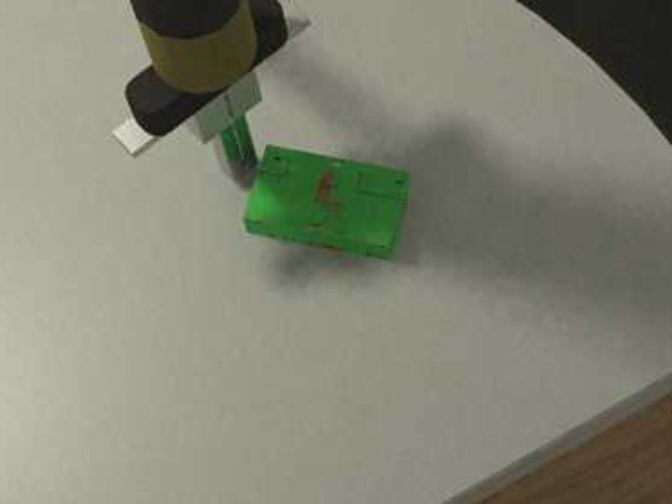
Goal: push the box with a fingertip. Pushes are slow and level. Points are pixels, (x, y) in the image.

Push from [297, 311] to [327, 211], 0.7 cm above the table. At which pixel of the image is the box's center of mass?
[328, 202]

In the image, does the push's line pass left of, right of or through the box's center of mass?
Through it

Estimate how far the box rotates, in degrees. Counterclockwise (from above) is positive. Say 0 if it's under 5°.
0
